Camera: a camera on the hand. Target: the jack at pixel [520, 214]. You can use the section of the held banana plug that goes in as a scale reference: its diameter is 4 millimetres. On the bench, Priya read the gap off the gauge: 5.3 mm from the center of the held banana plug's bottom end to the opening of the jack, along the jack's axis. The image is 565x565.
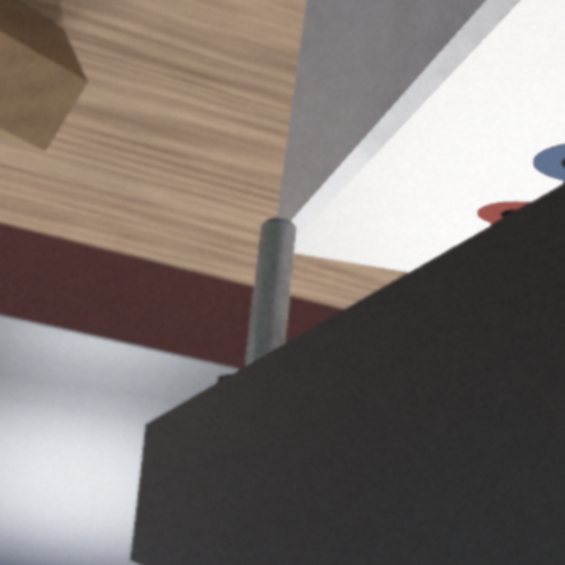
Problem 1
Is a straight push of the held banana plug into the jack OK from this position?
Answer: No. Swing the held banana plug's back end 2° toward the viewer, pivoting on its tip. Move the held banana plug 25.8 mm to the right and 7.9 mm away from the viewer. Then push it straight in.

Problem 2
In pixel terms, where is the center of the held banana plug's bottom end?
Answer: (279, 221)

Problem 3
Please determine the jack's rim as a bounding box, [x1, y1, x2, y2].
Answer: [499, 208, 540, 220]

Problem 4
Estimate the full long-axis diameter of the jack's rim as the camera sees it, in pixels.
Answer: 41 px

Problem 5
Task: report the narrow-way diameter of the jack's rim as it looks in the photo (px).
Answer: 13 px

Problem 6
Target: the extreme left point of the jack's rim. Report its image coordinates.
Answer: (500, 213)

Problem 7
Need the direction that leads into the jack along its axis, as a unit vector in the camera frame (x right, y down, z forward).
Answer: [0.15, -0.99, 0.07]

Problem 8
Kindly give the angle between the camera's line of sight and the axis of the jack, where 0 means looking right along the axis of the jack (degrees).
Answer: 71°

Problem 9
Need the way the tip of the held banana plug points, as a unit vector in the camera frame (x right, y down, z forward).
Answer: [0.12, -0.99, 0.04]

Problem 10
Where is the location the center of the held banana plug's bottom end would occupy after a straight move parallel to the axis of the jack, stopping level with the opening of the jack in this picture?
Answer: (285, 174)

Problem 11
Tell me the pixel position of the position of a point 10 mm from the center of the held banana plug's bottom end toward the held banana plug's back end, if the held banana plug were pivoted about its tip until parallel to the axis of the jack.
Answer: (267, 309)
